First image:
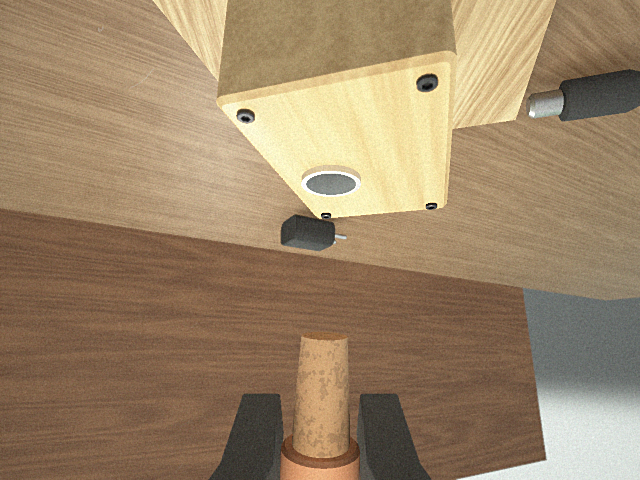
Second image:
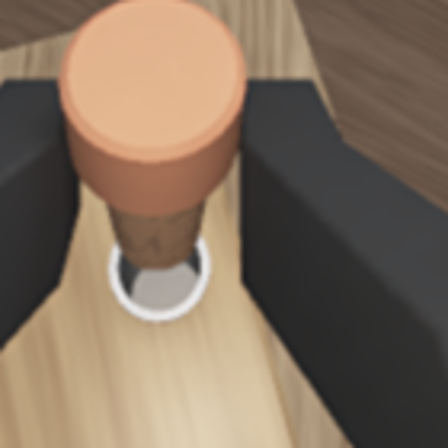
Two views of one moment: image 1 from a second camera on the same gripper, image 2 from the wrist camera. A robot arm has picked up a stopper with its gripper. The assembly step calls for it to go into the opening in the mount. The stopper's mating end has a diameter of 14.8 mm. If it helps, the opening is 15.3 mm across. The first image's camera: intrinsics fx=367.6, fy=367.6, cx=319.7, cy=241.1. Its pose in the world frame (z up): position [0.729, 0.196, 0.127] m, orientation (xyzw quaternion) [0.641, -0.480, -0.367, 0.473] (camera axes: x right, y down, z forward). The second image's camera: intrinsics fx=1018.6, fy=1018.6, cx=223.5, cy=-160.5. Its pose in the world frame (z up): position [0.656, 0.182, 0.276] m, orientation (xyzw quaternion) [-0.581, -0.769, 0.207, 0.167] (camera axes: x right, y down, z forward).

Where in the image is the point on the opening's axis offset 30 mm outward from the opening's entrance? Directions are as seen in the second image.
(152, 235)

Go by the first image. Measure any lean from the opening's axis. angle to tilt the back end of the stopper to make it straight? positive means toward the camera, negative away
+12°

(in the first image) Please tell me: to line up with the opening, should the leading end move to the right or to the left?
right

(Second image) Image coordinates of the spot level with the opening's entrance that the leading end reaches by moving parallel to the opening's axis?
(167, 273)

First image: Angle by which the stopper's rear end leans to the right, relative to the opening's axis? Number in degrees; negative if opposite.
-1

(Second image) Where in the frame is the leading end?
(157, 227)

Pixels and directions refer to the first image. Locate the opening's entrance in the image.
(331, 184)

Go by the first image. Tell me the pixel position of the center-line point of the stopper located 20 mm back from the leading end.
(321, 413)

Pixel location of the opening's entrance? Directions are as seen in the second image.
(159, 265)

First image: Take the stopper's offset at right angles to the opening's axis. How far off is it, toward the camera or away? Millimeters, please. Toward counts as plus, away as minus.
+1.4 mm

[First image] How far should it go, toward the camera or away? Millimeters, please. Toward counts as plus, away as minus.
-1.4 mm

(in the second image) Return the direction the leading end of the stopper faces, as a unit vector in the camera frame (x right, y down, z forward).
[-0.04, 0.68, 0.73]

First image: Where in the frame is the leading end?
(324, 335)

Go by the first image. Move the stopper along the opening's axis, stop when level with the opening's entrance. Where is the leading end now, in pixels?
(326, 182)

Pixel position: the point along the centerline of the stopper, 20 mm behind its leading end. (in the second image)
(155, 164)

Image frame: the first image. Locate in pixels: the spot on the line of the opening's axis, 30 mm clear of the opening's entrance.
(330, 282)
